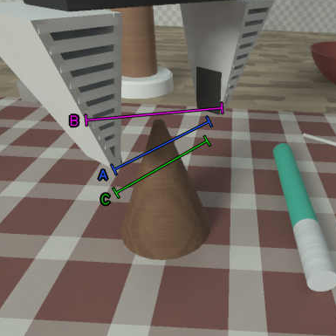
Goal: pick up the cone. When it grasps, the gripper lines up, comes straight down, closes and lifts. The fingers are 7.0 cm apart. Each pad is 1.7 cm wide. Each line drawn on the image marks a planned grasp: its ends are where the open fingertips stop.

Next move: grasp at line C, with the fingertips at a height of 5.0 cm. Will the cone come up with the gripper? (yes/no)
yes
